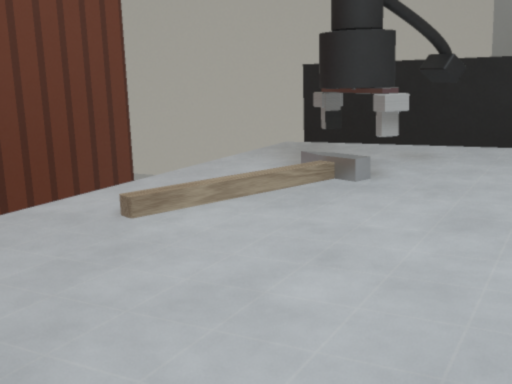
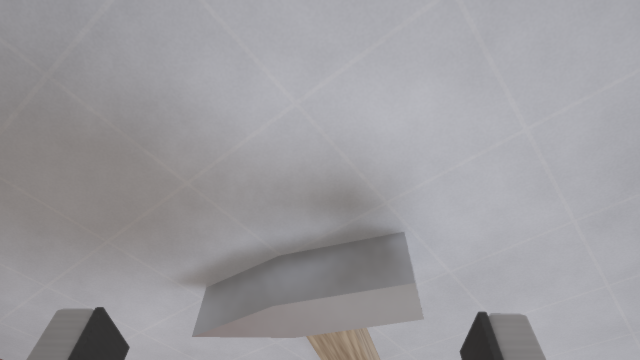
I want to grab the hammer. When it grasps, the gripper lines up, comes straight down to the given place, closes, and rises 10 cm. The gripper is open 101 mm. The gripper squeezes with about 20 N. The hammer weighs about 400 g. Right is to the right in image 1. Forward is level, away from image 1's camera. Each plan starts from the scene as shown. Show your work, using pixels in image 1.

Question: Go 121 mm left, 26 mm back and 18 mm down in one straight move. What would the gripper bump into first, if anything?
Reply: Path of the gripper's tip: (356, 131) to (251, 154)
Height above the table: 47 mm to 29 mm
Nothing is in the way.
Answer: Nothing

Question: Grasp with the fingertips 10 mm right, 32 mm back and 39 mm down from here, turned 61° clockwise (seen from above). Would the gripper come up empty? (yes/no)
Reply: Open fingertips: (348, 177) and (390, 163)
Their height above the table: 8 mm
Way in: clear.
The fingers overlap it by 16 mm from their tips.
Width at the pads: 24 mm
Once gripped, the pads press on it head-on.
Weight: about 400 g
Center of mass: (323, 168), 41 mm horizontally from the middle of where it's gripped
The pads can hold that.
Answer: no

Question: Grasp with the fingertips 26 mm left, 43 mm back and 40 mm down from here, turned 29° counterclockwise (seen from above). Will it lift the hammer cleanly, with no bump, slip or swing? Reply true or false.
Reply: Open fingertips: (300, 169) and (382, 176)
Their height above the table: 8 mm
Way in: clear.
The fingers overlap it by 17 mm from their tips.
Width at the pads: 57 mm
Once gripped, the pads press on it about 10° from head-on.
Weight: about 400 g
Center of mass: (323, 168), 11 mm horizontally from the middle of where it's gripped
The pads can hold that.
Answer: true

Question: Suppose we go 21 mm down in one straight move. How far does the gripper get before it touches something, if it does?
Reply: Path of the gripper's tip: (356, 131) to (356, 150)
Height above the table: 47 mm to 26 mm
Nothing is in the way.
Answer: All the way

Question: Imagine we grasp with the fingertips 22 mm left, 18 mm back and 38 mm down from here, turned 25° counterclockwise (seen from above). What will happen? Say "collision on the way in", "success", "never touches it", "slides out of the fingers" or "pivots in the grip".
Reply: Open fingertips: (303, 164) and (379, 171)
Their height above the table: 9 mm
Way in: a finger hits the hammer at (305, 151).
Answer: collision on the way in

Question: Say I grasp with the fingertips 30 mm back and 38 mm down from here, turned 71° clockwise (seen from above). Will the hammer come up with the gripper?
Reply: Open fingertips: (331, 174) and (388, 163)
Their height above the table: 10 mm
Way in: clear.
The fingers overlap it by 15 mm from their tips.
Width at the pads: 26 mm
Once gripped, the pads press on it head-on.
Weight: about 400 g
Center of mass: (323, 168), 33 mm horizontally from the middle of where it's gripped
The pads can hold that.
Answer: Yes

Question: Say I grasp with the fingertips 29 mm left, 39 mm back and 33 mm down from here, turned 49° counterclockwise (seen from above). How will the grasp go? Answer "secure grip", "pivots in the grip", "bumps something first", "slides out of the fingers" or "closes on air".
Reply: Open fingertips: (291, 166) and (383, 167)
Their height above the table: 14 mm
Way in: clear.
The fingers overlap it by 10 mm from their tips.
Width at the pads: 69 mm
Once gripped, the pads press on it about 10° from head-on.
Weight: about 400 g
Center of mass: (323, 168), 17 mm horizontally from the middle of where it's gripped
The pads can hold that.
Answer: secure grip
